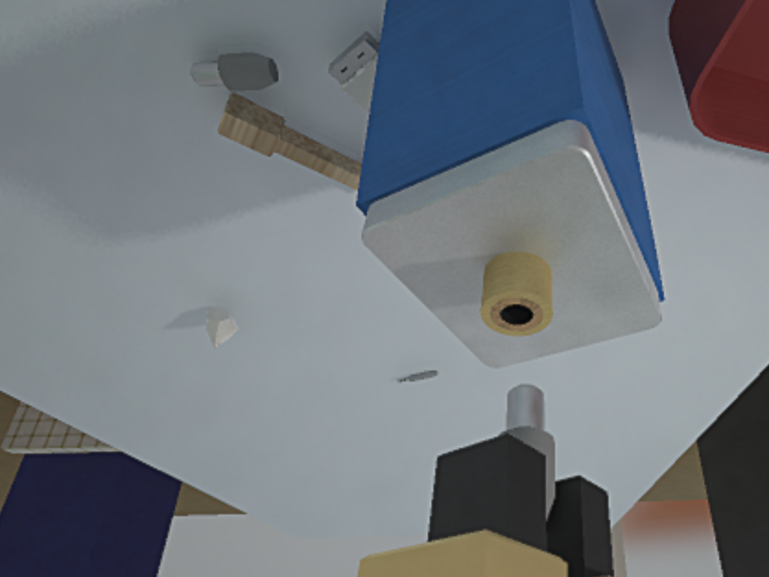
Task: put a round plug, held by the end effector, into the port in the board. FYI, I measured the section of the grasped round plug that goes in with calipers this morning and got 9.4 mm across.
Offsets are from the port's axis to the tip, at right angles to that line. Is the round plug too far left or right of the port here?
right

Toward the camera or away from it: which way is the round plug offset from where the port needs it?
Toward
